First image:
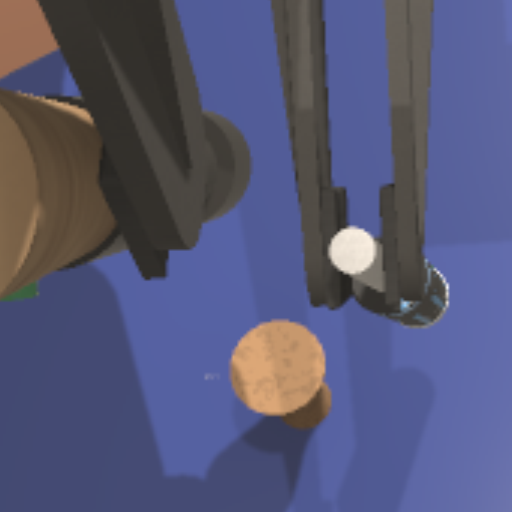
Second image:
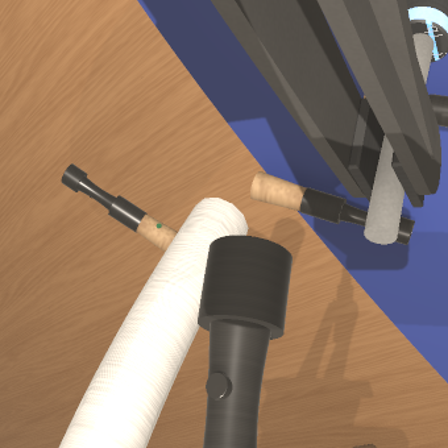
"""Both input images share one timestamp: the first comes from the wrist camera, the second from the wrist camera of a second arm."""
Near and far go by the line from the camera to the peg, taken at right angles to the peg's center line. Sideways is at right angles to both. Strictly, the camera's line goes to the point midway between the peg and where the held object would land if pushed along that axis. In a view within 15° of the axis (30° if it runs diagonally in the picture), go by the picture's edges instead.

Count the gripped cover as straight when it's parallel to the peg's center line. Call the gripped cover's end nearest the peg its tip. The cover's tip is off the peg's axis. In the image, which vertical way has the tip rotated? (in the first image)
Up

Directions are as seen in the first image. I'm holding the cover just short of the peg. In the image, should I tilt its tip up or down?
Down

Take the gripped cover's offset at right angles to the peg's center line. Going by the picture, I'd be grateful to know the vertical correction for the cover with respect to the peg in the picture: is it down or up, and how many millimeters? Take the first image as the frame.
Down, 10.9 mm

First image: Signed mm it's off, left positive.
20.0 mm

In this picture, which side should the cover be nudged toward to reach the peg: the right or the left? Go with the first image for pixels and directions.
It should be nudged toward the right.

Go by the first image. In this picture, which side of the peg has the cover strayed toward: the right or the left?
It has strayed toward the left.
